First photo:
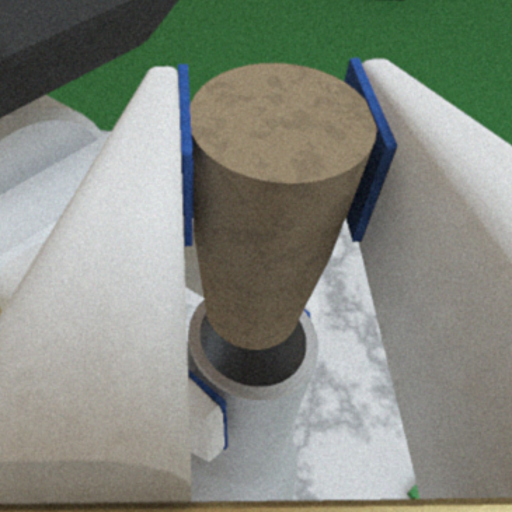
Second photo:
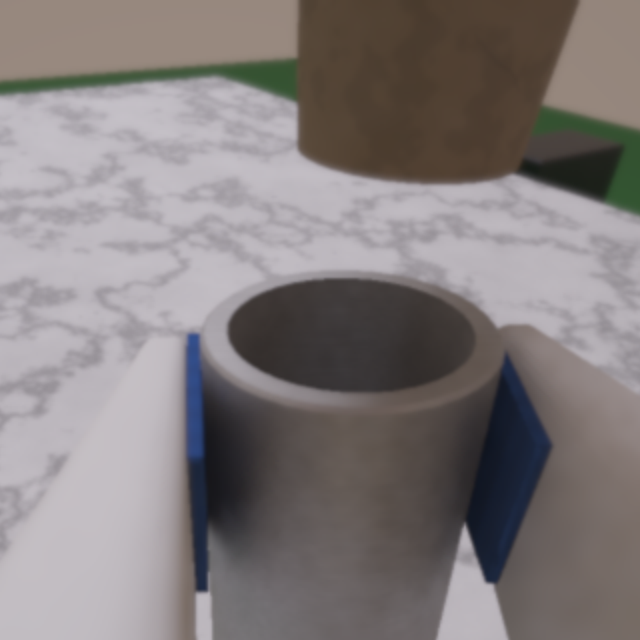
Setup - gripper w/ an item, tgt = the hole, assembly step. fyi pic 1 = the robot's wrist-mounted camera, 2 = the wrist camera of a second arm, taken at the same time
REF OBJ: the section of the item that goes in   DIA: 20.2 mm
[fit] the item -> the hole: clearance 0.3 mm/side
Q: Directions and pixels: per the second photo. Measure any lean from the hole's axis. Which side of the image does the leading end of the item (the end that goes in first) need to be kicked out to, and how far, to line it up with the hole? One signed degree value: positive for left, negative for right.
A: -3°

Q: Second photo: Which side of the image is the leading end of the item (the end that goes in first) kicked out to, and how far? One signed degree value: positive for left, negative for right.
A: 3°

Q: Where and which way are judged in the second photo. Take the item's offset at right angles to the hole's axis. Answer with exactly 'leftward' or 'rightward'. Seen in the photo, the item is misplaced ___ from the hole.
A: rightward

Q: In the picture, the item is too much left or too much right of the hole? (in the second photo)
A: Too much right

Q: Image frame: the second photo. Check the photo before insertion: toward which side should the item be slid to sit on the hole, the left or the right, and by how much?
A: The left, 3.0 mm

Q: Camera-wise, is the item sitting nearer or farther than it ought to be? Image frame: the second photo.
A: farther

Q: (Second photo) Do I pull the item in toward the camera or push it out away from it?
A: Pull it in toward the camera, 1.0 mm.

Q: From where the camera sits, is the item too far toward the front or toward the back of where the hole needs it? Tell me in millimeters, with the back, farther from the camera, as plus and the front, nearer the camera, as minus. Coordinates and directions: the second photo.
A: +1.0 mm

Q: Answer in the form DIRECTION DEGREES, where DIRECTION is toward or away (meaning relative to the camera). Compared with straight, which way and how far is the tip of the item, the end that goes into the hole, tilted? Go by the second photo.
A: toward 2
